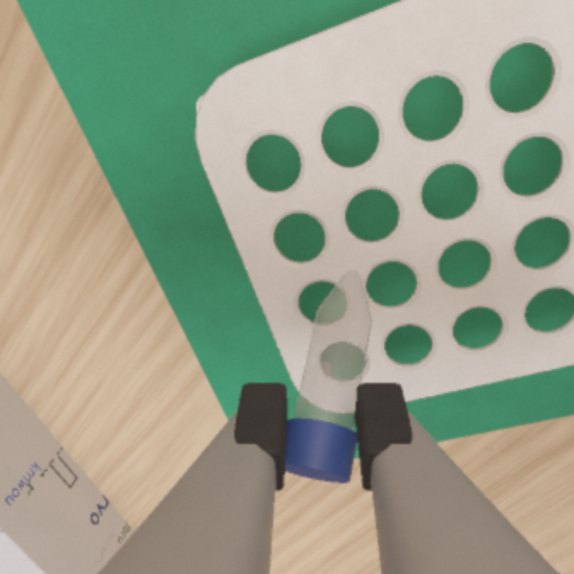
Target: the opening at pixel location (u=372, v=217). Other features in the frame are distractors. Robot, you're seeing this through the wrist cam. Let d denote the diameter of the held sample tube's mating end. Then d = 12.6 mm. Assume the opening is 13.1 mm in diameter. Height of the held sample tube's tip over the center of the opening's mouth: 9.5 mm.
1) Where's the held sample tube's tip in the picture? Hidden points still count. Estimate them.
(353,273)
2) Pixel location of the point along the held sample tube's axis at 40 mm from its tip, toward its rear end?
(320,439)
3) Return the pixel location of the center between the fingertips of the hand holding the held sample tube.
(321,402)
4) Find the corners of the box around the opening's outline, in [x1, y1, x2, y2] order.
[344, 190, 399, 244]
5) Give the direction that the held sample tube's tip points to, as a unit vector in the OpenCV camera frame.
[0.20, -0.91, 0.36]
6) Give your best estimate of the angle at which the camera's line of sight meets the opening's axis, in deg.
16°
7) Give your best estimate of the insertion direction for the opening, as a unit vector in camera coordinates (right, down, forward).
[0.08, -0.50, 0.86]
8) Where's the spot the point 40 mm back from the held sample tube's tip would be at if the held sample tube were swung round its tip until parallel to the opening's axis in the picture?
(350,361)
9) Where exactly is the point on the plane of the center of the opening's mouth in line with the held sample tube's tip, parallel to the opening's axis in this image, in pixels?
(353,259)
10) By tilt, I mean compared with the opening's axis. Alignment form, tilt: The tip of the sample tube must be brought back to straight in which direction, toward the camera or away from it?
The tip must be brought back 38° away from the camera.
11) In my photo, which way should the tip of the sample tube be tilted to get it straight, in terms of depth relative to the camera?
Away from the camera
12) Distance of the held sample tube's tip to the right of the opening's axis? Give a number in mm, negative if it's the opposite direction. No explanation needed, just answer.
-4.8
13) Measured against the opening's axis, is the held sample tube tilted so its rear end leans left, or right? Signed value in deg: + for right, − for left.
-10
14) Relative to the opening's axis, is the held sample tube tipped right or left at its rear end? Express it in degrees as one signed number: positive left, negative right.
10
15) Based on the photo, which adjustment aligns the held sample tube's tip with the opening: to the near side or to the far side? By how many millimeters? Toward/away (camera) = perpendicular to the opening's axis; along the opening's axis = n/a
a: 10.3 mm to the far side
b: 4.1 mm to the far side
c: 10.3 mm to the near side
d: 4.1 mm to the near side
c
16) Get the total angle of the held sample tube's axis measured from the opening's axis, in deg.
39°
